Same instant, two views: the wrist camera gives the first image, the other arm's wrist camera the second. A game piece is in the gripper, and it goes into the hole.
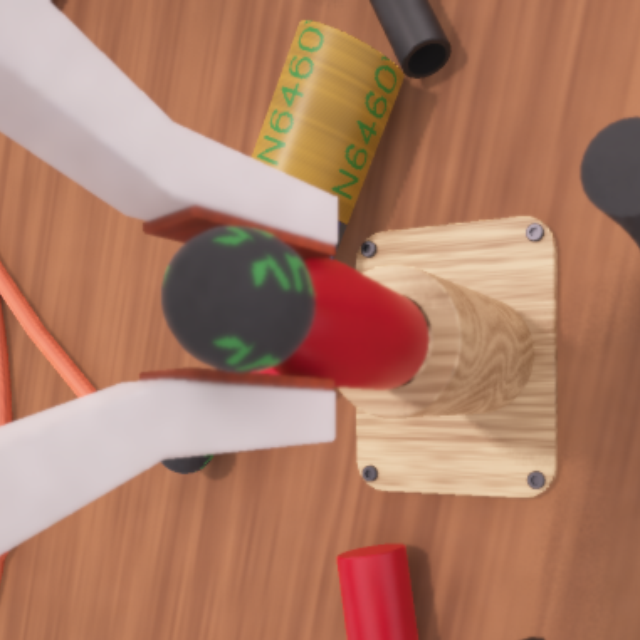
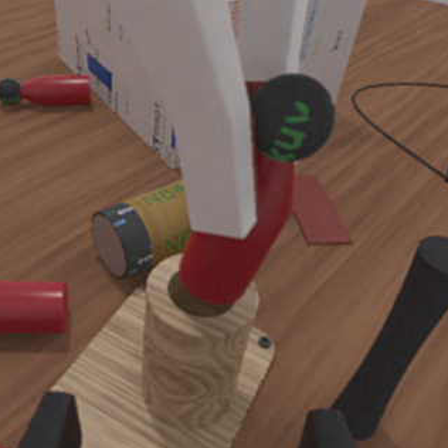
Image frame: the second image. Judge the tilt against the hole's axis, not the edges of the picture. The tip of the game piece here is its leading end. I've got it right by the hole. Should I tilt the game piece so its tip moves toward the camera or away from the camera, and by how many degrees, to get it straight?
Tip toward the camera, 3°

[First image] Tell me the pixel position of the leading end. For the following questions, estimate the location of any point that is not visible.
[381, 340]

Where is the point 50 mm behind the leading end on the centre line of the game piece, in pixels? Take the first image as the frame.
[264, 307]

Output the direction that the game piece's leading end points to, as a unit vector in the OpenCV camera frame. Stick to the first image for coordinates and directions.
[0.19, 0.01, 0.98]

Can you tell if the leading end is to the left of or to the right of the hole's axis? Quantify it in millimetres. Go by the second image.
right, 2.4 mm

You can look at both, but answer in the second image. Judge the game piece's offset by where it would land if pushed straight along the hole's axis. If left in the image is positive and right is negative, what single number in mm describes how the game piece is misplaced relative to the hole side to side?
-2.4 mm

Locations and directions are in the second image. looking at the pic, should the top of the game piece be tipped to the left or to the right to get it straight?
left

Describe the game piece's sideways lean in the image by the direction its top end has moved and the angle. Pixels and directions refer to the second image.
Right, 11°

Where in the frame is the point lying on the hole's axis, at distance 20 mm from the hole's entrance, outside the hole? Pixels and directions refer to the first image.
[339, 332]

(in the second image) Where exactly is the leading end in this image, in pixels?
[212, 275]

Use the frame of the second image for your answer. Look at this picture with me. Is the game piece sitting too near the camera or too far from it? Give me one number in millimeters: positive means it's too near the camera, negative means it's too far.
+1.6 mm

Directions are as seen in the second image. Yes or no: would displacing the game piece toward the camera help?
No

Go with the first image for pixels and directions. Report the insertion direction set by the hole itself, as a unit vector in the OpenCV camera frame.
[0.37, 0.00, 0.93]

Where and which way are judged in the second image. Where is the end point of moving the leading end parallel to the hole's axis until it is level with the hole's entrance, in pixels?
[209, 295]

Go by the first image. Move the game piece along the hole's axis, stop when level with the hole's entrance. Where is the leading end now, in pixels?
[400, 343]

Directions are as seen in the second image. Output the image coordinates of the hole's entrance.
[202, 290]

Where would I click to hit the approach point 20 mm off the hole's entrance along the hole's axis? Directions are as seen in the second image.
[209, 242]

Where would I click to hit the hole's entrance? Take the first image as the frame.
[389, 341]

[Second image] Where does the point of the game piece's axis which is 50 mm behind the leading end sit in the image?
[278, 141]

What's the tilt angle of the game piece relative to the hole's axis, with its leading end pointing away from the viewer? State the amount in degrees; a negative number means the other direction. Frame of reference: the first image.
11

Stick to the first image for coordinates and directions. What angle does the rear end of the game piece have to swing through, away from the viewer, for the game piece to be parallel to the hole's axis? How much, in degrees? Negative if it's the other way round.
11
